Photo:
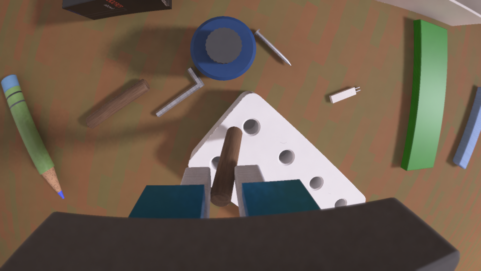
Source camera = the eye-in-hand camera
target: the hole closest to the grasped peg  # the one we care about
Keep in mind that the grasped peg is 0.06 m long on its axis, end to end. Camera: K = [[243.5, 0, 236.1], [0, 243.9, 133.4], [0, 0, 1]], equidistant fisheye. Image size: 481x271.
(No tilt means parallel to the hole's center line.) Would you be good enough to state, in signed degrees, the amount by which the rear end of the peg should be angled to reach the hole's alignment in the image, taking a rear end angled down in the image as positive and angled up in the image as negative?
-18°

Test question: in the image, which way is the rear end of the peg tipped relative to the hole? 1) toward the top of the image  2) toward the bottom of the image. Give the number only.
2

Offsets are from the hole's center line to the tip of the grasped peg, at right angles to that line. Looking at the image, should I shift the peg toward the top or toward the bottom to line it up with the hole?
Shift it toward the top of the image.

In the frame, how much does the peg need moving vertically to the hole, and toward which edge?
2 mm, toward the top edge

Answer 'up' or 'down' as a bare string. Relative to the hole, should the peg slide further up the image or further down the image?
up

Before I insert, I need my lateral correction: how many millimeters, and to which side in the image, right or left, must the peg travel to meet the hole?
12 mm, right

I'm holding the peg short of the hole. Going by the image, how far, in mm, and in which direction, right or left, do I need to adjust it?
12 mm, right

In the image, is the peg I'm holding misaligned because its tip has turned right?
Yes

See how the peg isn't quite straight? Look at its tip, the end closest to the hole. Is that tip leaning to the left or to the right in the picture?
Right

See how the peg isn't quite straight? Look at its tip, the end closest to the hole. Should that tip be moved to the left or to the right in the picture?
Left
